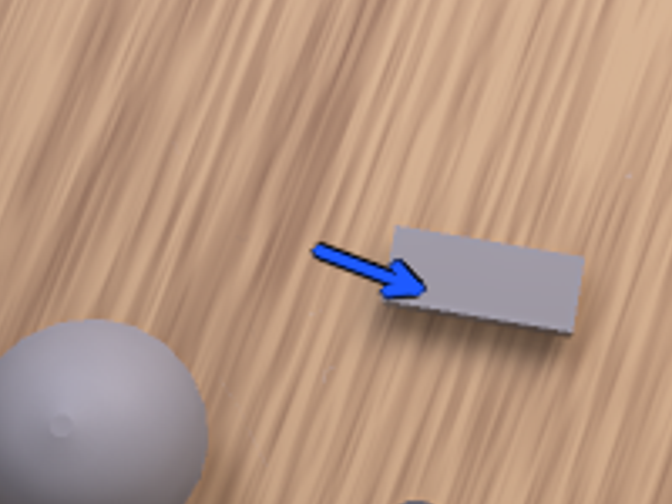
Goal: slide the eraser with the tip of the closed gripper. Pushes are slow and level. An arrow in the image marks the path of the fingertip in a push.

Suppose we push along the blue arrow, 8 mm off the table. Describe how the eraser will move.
It slides, and turns counterclockwise by about 10° (seen from above).
